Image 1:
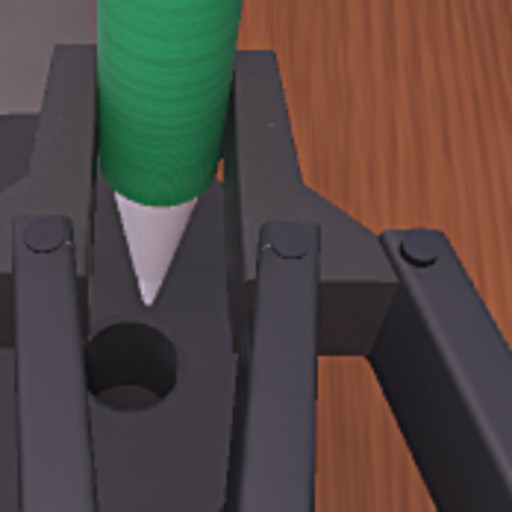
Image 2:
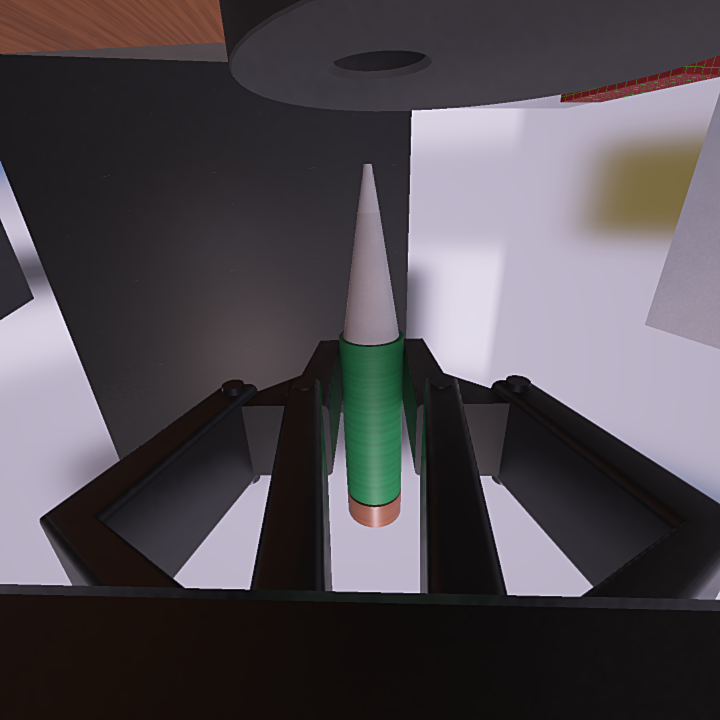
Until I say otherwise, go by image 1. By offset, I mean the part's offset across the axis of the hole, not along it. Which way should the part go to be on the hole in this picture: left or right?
left
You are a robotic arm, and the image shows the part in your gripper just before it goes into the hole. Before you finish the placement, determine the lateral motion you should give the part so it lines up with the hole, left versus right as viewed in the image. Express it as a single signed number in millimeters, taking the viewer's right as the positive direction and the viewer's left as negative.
-3 mm
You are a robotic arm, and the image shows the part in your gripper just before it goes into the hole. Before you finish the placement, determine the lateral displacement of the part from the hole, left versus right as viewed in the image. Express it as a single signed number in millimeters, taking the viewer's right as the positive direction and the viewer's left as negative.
+3 mm
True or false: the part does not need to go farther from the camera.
True
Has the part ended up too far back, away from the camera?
Yes
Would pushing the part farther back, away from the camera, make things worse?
Yes
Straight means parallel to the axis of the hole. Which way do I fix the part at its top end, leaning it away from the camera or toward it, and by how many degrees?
Away from the camera, 3°
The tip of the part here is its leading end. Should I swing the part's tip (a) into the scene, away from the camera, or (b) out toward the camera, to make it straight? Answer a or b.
b
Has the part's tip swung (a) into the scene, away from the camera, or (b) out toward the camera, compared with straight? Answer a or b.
a
